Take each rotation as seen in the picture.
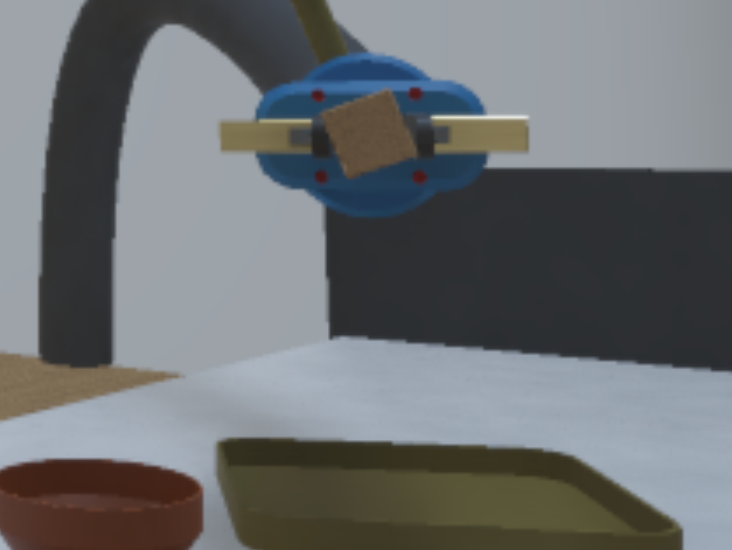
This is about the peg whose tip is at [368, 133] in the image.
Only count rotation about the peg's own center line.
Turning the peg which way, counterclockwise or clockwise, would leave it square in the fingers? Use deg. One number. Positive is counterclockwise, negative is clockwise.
-20
